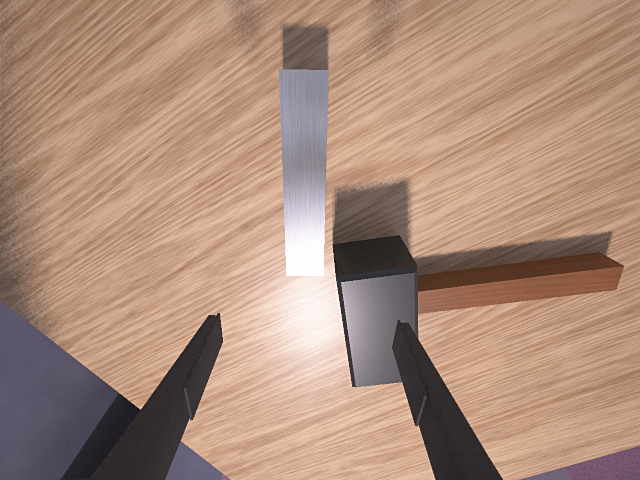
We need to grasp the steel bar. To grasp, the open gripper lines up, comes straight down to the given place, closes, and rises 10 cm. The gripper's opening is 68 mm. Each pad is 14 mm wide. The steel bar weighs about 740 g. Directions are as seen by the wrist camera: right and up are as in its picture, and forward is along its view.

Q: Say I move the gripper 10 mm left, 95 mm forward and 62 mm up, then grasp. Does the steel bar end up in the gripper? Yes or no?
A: Yes

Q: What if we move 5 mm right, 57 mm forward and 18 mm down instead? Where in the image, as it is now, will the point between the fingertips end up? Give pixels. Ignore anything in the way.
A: (321, 331)

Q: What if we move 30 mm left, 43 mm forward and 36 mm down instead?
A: (256, 372)

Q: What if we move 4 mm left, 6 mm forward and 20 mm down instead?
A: (300, 375)

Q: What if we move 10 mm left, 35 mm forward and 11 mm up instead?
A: (292, 287)
